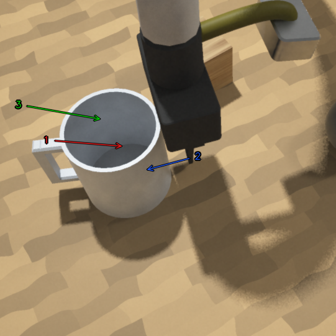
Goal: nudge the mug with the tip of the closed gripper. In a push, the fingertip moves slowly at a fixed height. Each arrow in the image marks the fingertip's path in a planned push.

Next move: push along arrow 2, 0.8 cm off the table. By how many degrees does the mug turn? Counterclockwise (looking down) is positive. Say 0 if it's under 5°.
0
